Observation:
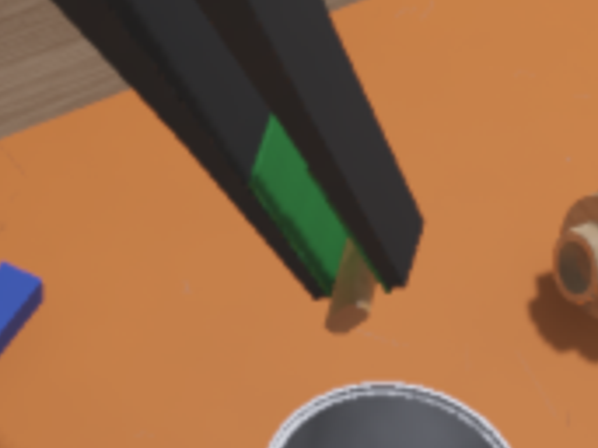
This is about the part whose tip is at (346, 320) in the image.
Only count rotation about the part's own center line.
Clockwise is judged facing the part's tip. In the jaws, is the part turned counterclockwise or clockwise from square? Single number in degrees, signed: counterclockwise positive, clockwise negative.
29
